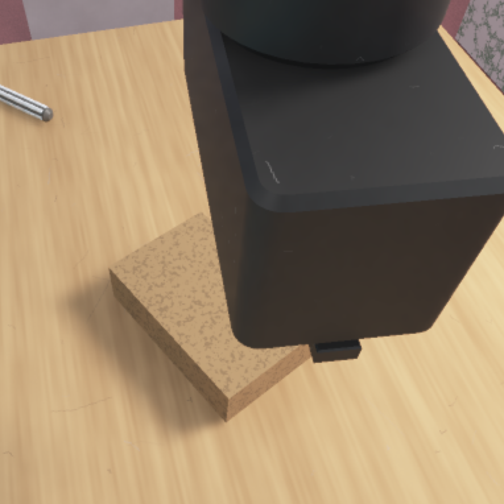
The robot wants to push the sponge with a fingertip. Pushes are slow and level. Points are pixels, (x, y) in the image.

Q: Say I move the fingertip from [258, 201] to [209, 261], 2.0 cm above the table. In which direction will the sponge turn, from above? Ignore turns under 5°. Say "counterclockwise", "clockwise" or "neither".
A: counterclockwise

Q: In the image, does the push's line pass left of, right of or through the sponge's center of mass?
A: Left of it

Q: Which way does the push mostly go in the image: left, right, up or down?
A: down
